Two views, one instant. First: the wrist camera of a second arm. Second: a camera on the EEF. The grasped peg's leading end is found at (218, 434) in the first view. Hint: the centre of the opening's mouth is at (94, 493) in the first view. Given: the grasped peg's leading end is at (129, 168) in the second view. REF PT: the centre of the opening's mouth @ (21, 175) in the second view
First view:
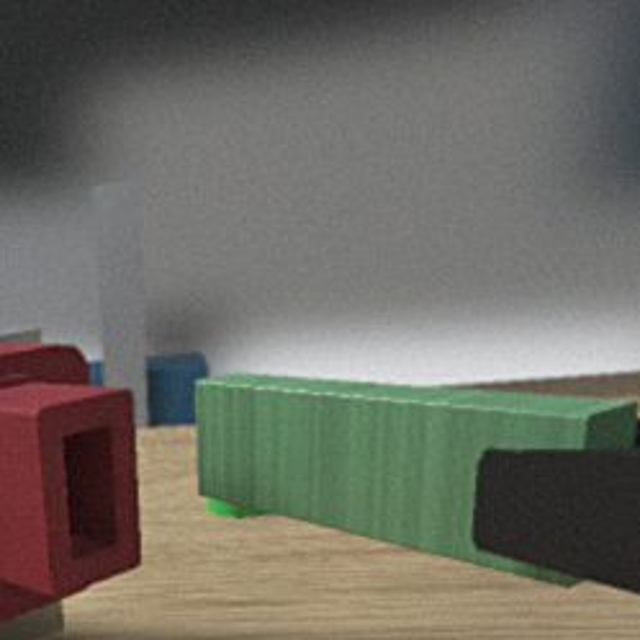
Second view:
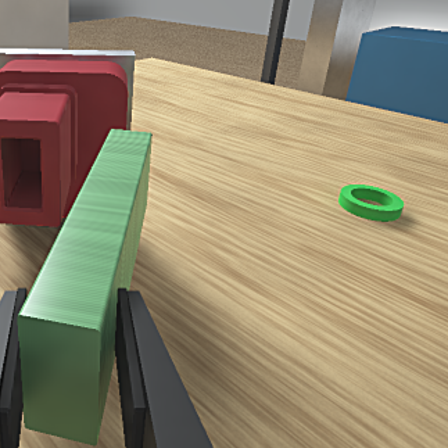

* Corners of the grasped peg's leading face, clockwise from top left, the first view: (195, 380), (240, 372), (240, 485), (197, 496)
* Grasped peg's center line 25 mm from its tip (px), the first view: (303, 448)
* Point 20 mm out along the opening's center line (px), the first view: (165, 507)
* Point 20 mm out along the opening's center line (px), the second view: (7, 204)
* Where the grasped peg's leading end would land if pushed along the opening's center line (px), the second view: (129, 164)
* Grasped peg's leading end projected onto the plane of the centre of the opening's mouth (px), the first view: (208, 433)
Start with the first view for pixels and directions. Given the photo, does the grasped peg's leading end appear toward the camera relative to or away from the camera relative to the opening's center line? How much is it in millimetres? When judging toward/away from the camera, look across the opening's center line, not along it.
Away, 33 mm
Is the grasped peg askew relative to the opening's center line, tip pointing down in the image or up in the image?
Up
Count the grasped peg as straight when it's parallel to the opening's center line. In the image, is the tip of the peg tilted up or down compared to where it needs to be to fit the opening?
up
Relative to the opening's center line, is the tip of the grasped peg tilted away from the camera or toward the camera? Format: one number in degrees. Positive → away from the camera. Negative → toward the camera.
8
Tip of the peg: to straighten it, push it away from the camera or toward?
Toward
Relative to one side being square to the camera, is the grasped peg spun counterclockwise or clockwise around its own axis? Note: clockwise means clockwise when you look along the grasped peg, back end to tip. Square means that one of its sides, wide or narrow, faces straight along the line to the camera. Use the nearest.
Counterclockwise
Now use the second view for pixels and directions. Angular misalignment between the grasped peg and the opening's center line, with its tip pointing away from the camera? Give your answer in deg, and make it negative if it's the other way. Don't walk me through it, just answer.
-2
